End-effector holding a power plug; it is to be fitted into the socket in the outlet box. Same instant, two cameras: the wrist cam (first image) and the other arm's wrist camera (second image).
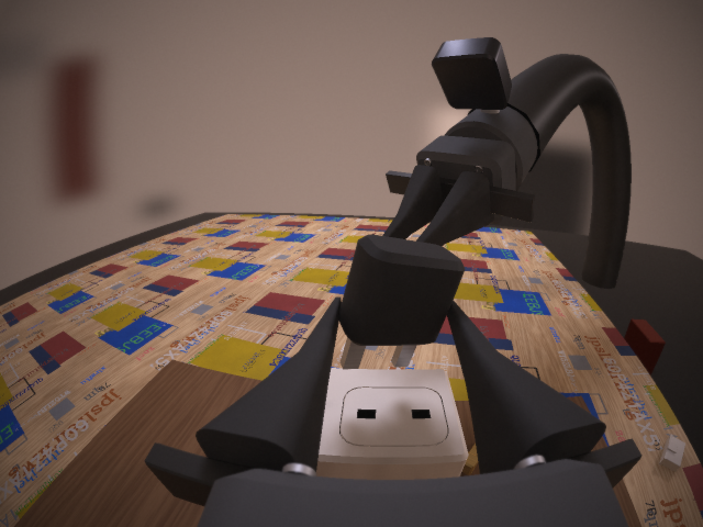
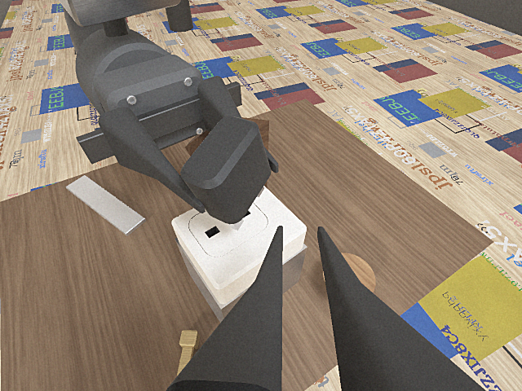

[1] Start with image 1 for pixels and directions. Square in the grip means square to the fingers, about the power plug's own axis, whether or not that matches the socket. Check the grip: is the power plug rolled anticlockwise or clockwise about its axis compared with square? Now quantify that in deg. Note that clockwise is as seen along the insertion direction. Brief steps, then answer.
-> Across its tip, its midline runs from (341, 366) to (405, 364)
Square in the fingers, that would run from (340, 357) to (408, 372)
So it's rolled about 22° anticlockwise
Answer: 22° anticlockwise
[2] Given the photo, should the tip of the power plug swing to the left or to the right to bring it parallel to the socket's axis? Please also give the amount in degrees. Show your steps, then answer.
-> Tip at (374, 365)
50 mm back along its center line: (415, 248)
If it were straight, that would be at (377, 242)
The difference has a component of 37.9 px to the right
At about 3.05 px/mm, that's 37.9 / 3.05 = 12.4 mm
Its top leans asin(12.4 / 50) = 14° that way, so its tip points to the left
Answer: 14° right
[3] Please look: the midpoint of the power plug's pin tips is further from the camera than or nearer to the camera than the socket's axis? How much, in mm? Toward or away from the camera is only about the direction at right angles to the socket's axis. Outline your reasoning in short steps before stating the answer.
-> Image 1: tip at (374, 365), socket at (393, 414)
Image 2: tip at (248, 208), socket at (228, 222)
Let g be the gap along the axis, d the offset away from image 1's camera, and s the offset to the right in image 1
s ≈ -8.7 mm
In image 1 it looks 18.7 mm out along the axis: 0.68 g + 0.73 d + 0.04 s = 18.7
In image 2 it looks 6.0 mm out along the axis: 0.59 g - 0.74 d - 0.32 s = 6.0
Solving: g = 17.6 mm, d = 9.7 mm
Answer: 9.7 mm further
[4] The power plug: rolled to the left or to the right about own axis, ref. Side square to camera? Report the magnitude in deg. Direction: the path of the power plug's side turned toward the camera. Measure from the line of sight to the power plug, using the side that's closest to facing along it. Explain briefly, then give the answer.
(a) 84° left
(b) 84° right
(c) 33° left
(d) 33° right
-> Across its tip, its midline runs from (341, 366) to (405, 364)
Square to the camera, that would run from (341, 353) to (408, 377)
So it's rolled about 33° to the right
Answer: d
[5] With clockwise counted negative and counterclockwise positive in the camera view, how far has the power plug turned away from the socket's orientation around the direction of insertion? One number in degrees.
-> +22°
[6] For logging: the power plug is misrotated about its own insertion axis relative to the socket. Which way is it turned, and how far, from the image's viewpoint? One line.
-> counterclockwise 22 degrees
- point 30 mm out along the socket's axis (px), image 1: (399, 355)
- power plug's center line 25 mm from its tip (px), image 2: (236, 182)
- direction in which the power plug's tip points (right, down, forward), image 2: [0.20, 0.53, 0.82]
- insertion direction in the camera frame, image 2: [-0.01, 0.66, 0.76]
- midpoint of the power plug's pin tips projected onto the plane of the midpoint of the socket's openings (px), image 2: (249, 226)
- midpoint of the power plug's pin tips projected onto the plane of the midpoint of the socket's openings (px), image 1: (373, 397)
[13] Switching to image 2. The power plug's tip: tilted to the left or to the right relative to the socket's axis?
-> right
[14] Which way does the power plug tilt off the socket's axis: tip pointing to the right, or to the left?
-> right
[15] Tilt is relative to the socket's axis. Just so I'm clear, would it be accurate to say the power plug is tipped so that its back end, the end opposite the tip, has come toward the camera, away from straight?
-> Yes
